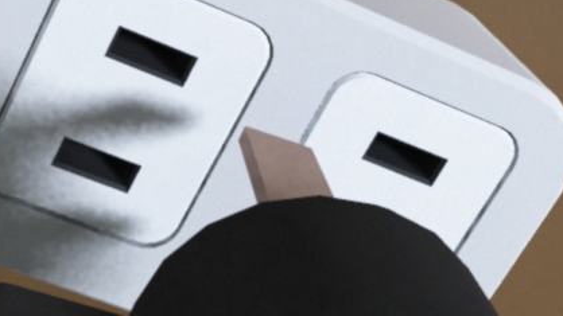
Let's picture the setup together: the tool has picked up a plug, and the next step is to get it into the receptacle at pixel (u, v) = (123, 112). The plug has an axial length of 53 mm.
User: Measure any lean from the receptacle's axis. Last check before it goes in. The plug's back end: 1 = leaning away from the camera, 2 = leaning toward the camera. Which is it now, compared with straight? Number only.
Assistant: 2

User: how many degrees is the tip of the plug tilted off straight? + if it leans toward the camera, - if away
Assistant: -2°

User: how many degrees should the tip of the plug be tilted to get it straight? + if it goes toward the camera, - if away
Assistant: +2°

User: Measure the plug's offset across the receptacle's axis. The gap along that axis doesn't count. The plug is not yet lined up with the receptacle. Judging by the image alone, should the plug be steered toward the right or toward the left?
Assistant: Toward the left

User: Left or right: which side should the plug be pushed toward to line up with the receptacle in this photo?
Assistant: left

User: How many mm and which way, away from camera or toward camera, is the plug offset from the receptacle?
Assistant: 6 mm away from the camera.

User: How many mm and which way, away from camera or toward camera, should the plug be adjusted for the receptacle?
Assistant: 6 mm toward the camera.

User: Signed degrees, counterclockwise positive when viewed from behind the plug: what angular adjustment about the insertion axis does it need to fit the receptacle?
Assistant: -4

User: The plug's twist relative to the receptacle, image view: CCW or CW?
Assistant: CCW
